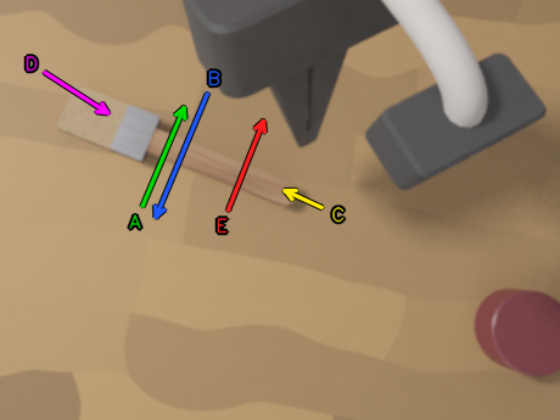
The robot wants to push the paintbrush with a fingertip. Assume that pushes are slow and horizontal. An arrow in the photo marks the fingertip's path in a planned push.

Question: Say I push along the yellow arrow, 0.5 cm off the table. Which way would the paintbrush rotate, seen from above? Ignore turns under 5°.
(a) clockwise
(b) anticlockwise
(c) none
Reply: c
